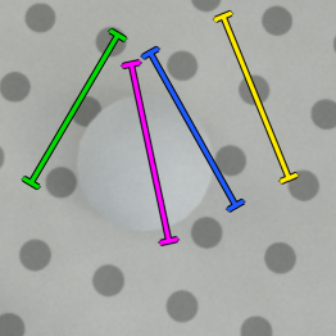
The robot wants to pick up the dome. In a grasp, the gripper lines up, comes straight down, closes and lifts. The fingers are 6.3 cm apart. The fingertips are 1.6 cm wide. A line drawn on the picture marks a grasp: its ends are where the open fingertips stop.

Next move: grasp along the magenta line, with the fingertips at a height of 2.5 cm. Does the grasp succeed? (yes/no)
no
